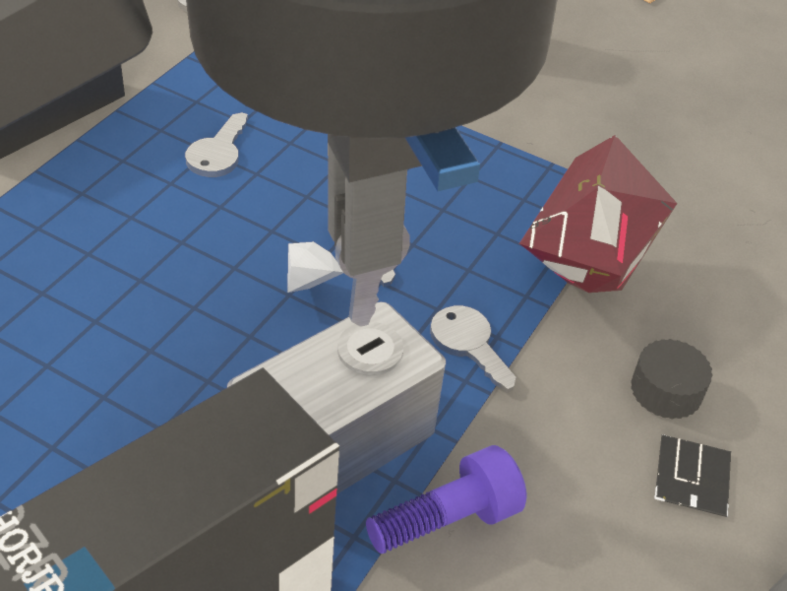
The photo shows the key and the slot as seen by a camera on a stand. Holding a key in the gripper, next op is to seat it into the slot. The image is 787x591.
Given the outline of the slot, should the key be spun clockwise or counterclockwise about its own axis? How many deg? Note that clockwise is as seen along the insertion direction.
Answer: Counterclockwise, 17°
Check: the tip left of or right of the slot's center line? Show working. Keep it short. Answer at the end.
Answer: Tip at (363, 323), slot at (370, 346)
Gap along the axis ≈ 12.9 mm
Pushed straight in, it lands at (360, 350)
Its miss has a component of 9.3 px left
Scale that way ≈ 3.15 px/mm
Offset = 9.3 / 3.15 = 3.0 mm
Final answer: Left
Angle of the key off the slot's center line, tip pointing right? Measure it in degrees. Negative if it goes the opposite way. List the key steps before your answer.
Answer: Tip at (363, 323)
20 mm back along its center line: (368, 276)
If it were straight, that would be at (366, 277)
The difference has a component of 2.4 px right
At about 3.39 px/mm, that's 2.4 / 3.39 = 0.7 mm
Its back end leans asin(0.7 / 20) = 2° that way, so its tip points left
Final answer: -2
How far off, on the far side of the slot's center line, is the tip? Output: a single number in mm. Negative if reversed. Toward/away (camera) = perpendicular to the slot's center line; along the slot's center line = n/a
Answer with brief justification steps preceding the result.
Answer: Tip at (363, 323), slot at (370, 346)
Gap along the axis ≈ 12.9 mm
Pushed straight in, it lands at (360, 350)
Its miss has a component of 5.2 px toward the camera
Scale that way ≈ 2.38 px/mm
Offset = 5.2 / 2.38 = 2.2 mm
Final answer: -2.2
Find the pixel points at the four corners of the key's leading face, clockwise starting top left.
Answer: (357, 321), (365, 319), (368, 325), (360, 326)
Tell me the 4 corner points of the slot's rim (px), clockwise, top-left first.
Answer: (355, 349), (379, 336), (385, 342), (361, 355)
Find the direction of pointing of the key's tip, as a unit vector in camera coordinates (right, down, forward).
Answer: [-0.11, 0.71, 0.70]
